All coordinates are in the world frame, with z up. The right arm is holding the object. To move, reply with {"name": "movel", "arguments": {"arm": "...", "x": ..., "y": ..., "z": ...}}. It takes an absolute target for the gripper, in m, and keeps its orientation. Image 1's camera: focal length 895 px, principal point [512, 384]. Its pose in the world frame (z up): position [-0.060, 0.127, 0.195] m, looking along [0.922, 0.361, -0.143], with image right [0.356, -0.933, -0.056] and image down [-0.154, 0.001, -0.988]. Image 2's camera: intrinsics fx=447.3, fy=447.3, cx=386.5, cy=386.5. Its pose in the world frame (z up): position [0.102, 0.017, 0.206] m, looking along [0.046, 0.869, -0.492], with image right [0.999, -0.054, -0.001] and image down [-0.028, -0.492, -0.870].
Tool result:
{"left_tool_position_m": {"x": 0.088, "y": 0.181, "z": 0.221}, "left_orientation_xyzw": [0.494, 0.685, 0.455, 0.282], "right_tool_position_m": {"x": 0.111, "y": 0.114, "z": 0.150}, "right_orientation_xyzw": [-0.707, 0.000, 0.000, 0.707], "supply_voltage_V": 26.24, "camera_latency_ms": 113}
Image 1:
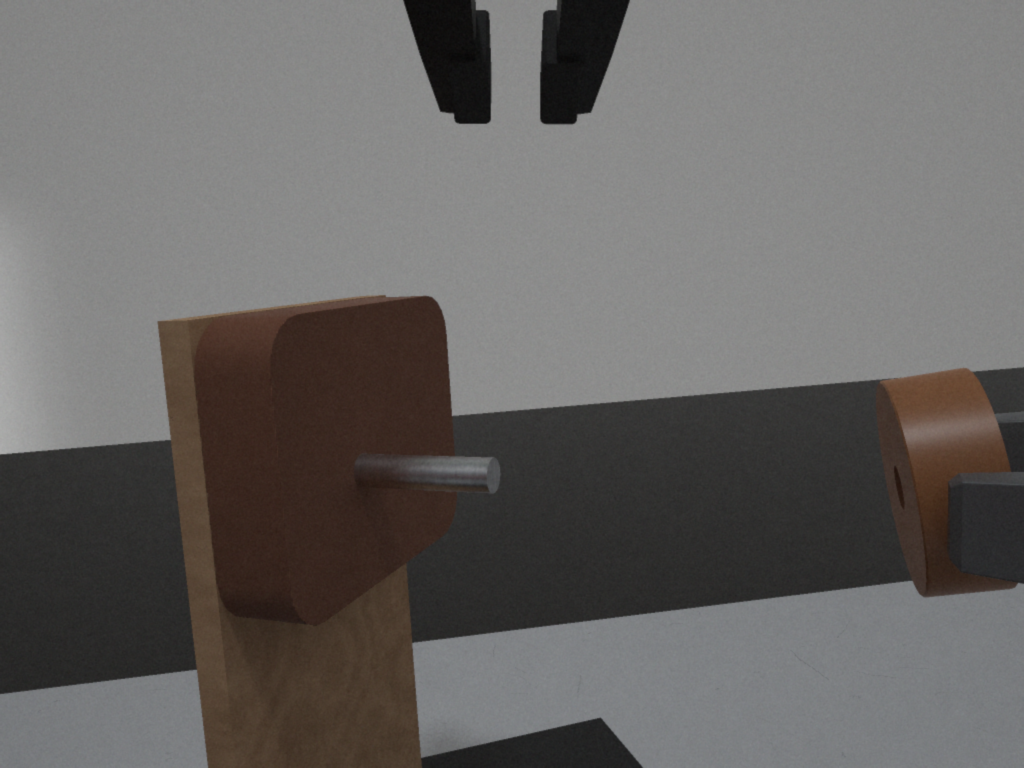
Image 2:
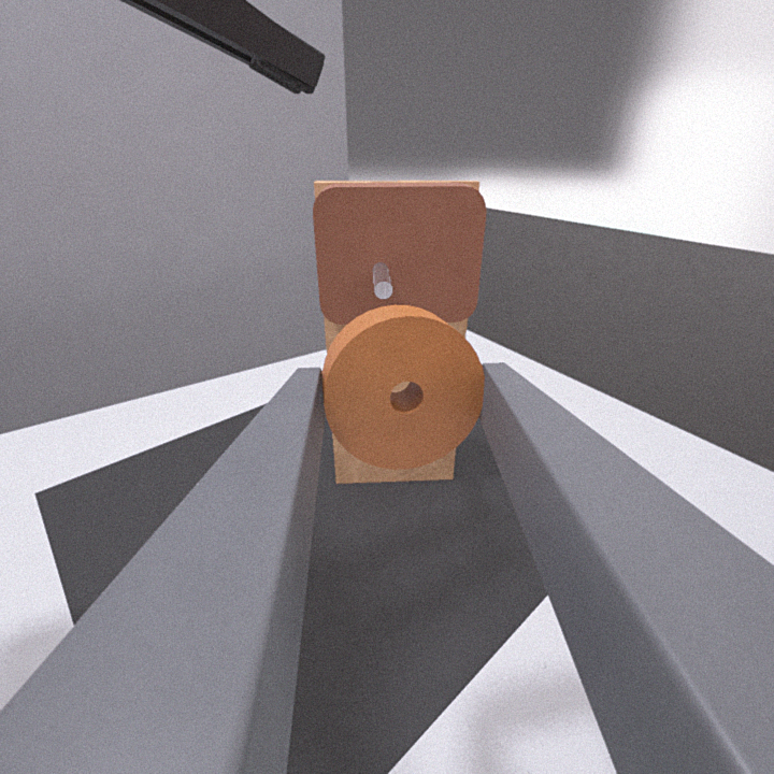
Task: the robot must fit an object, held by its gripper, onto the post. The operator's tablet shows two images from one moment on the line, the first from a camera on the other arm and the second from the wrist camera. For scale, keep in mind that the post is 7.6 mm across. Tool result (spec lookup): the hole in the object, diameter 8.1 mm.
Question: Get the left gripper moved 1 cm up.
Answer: {"name": "movel", "arguments": {"arm": "left", "x": 0.088, "y": 0.181, "z": 0.231}}
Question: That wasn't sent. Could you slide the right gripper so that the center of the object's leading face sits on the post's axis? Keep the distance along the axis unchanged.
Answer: {"name": "movel", "arguments": {"arm": "right", "x": 0.112, "y": 0.114, "z": 0.149}}
